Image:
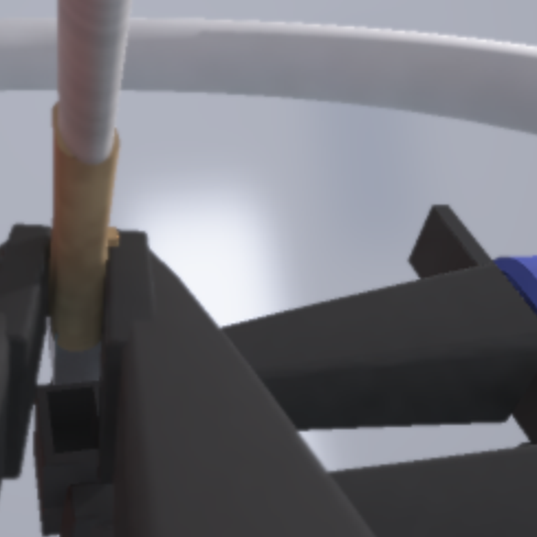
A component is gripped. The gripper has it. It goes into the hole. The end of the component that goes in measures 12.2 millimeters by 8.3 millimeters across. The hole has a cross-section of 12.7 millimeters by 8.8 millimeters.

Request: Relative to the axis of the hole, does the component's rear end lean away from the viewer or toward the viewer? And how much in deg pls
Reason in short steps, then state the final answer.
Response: If it were straight, the component would be seen about 39° from end-on
It's seen about 37° from end-on
Its rear end leans 39 - 37 = 2° toward the viewer, so its tip points away from the viewer
Answer: Toward, 2°

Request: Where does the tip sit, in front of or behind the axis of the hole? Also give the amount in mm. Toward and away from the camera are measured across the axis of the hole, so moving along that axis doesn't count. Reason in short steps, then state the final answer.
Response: Tip at [71, 355], hole at [74, 418]
Gap along the axis ≈ 6.9 mm
Pushed straight in, it lands at [70, 380]
Its miss has a component of 38.4 px away from the viewer
Scale that way ≈ 4.66 px/mm
Offset = 38.4 / 4.66 = 8.2 mm
Answer: Behind, 8.2 mm

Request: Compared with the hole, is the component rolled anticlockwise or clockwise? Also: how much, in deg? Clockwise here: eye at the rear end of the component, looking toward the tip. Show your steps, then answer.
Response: Across its tip, its midline runs from [50, 358] to [92, 353]
Matched to the hole, that would run from [50, 358] to [92, 353]
So it's rolled about 0°
Answer: 0°

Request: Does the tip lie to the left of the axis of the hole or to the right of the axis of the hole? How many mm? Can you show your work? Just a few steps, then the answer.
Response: Tip at [71, 355], hole at [74, 418]
Gap along the axis ≈ 6.9 mm
Pushed straight in, it lands at [70, 380]
Its miss has a component of 5.8 px to the left
Scale that way ≈ 5.4 px/mm
Offset = 5.8 / 5.4 = 1.1 mm
Answer: Left, 1.1 mm

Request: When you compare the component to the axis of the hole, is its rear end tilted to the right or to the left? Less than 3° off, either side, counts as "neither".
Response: neither

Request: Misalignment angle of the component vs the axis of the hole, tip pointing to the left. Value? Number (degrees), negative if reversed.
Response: 0

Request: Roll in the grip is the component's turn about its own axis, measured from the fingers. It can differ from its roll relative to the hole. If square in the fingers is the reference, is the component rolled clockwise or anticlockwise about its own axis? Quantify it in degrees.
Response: Anticlockwise, 11°

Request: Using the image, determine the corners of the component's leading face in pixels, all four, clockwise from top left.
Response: [47, 332], [88, 328], [97, 380], [54, 385]

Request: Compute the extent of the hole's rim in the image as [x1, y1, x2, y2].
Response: [46, 386, 104, 454]

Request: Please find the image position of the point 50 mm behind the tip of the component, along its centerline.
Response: [84, 144]

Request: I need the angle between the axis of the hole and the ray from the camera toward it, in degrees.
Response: 35°

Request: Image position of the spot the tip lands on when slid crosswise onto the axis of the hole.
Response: [75, 394]
